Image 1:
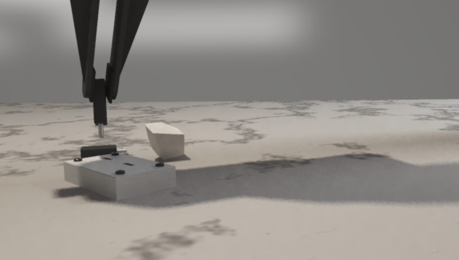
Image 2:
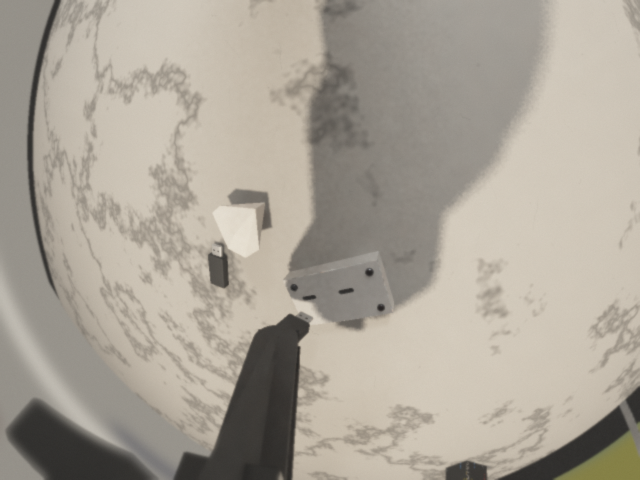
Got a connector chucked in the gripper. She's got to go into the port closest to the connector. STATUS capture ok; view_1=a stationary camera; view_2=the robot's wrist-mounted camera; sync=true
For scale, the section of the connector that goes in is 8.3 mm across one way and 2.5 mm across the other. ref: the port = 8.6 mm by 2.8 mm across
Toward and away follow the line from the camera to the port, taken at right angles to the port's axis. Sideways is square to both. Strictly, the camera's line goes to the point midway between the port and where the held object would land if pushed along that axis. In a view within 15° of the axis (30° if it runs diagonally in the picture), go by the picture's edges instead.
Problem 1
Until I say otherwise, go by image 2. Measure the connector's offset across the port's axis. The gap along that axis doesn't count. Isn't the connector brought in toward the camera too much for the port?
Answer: No
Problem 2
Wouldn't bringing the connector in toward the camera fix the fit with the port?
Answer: Yes
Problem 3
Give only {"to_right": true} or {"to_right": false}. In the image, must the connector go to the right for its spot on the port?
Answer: {"to_right": false}
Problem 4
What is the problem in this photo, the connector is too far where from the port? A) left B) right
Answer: B
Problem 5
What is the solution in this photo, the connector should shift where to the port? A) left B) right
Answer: A
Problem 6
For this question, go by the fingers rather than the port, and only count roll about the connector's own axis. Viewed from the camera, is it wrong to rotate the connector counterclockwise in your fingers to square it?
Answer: No
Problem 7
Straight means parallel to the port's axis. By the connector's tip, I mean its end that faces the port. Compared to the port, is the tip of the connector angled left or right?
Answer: Right.
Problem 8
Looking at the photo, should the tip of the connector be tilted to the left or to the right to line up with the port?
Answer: To the left.
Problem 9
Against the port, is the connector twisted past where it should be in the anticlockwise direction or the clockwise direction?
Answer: clockwise
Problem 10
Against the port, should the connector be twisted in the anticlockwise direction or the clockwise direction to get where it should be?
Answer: anticlockwise
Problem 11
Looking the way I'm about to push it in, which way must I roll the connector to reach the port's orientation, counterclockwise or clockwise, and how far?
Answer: Counterclockwise, 30°.
